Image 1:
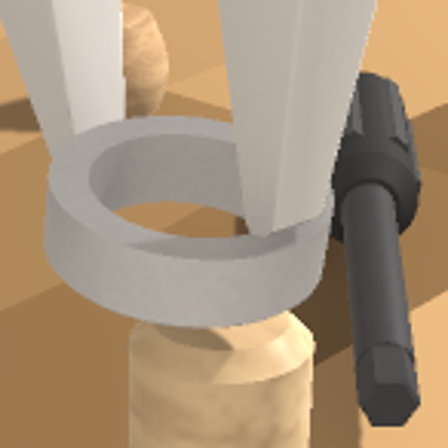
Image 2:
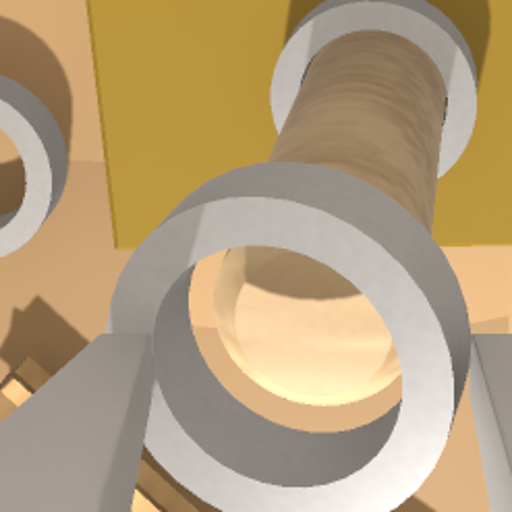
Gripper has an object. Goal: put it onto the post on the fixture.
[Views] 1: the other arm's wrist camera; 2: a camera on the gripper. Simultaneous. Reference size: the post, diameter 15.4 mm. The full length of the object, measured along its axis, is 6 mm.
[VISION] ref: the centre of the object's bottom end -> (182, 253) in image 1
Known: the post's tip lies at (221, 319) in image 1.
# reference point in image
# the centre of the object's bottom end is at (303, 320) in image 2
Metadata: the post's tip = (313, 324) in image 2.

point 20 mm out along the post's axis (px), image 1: (227, 81)
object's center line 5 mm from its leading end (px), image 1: (189, 197)
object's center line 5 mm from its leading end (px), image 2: (279, 359)
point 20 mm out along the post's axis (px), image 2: (265, 501)
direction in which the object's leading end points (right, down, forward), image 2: [0.28, -0.21, 0.94]
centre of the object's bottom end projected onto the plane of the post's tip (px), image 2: (316, 272)
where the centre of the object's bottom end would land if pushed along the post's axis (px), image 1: (182, 332)
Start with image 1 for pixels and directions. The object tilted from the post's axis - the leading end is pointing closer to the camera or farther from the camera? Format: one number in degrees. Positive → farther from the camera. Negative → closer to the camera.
7
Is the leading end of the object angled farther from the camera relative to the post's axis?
yes
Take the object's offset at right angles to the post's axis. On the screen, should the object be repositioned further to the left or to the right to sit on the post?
It should be repositioned further to the right.
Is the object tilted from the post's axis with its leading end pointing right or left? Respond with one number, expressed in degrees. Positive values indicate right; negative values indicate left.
-6
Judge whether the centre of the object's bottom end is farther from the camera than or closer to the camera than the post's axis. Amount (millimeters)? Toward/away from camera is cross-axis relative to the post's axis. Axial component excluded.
closer, 2.5 mm
